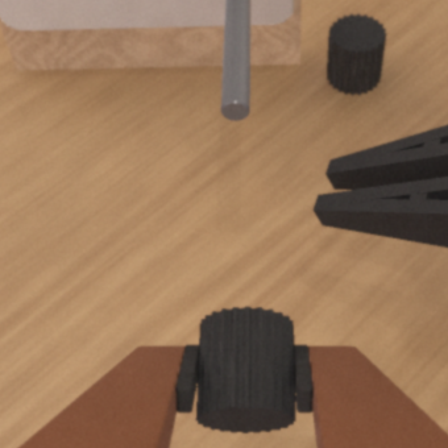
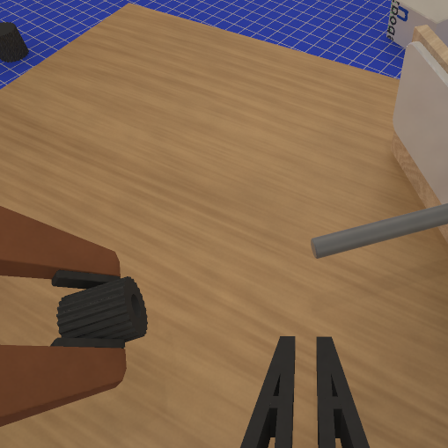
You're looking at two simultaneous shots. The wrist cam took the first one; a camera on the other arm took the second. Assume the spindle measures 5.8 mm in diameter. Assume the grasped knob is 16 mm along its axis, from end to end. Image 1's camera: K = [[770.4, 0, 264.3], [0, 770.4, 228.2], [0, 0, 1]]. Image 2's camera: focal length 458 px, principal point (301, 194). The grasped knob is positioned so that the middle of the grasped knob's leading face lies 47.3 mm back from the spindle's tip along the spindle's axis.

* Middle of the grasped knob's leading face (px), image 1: (246, 324)
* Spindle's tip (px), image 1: (235, 112)
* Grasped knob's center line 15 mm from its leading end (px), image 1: (246, 416)
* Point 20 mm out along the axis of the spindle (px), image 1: (233, 192)
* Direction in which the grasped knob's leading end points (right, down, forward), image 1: [0.00, -0.88, 0.48]
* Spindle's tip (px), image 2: (313, 248)
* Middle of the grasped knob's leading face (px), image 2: (136, 306)
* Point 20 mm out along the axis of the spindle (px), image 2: (241, 267)
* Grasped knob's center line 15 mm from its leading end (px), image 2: (75, 325)
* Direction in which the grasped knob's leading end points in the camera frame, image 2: [0.95, -0.29, 0.10]
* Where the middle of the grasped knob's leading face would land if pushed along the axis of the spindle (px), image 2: (316, 257)
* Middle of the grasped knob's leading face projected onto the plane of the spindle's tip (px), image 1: (249, 112)
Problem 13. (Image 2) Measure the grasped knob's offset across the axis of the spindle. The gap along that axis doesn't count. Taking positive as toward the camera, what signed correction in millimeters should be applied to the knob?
-1.4 mm
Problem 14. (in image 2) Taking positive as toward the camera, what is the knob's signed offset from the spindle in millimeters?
+1.4 mm
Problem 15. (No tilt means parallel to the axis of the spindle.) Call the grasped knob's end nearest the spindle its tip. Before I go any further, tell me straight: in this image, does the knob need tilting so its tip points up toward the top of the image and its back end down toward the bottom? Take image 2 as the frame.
No
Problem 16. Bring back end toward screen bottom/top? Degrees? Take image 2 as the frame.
Toward screen top, 3°
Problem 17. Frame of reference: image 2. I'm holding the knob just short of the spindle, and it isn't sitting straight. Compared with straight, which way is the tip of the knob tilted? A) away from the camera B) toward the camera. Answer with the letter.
B
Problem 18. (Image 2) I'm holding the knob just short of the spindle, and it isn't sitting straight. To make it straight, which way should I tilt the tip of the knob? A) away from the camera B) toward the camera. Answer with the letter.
A
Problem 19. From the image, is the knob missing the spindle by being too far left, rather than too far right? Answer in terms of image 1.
No
